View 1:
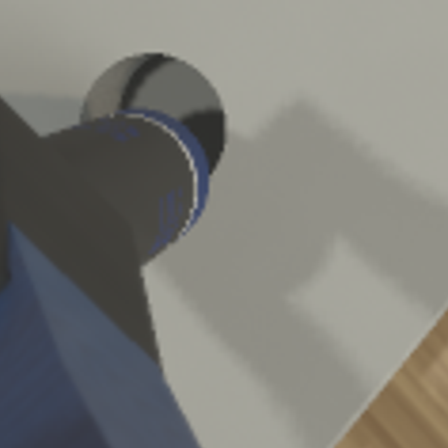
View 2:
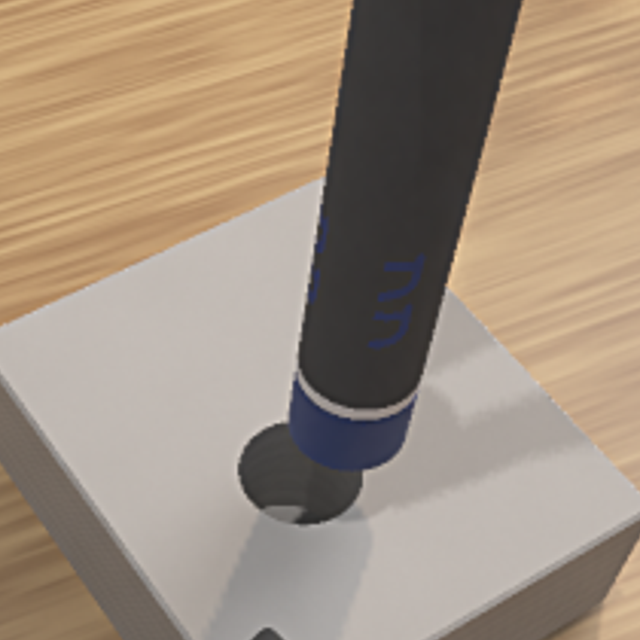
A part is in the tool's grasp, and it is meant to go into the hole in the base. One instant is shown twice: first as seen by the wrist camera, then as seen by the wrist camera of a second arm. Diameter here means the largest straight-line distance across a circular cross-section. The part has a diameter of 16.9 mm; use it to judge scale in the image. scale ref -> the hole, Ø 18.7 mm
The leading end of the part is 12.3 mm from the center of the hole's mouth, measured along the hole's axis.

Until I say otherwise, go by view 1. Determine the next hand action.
Tilt the part's rear end 3° left, pivoting on its leading end. Move the part 0.1 cm left and 0.5 cm toward the top of the picture. Then push it straight in.
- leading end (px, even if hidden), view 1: (140, 178)
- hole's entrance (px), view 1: (152, 128)
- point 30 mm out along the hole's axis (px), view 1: (100, 145)
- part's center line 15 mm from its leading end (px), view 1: (120, 189)
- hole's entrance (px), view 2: (300, 471)
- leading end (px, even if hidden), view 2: (346, 428)
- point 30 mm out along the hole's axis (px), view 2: (322, 344)
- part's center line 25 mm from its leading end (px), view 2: (372, 305)
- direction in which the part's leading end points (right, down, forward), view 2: [-0.04, 0.54, 0.84]
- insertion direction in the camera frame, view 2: [-0.03, 0.50, 0.87]
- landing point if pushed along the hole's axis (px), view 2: (336, 476)
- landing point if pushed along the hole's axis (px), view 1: (160, 170)
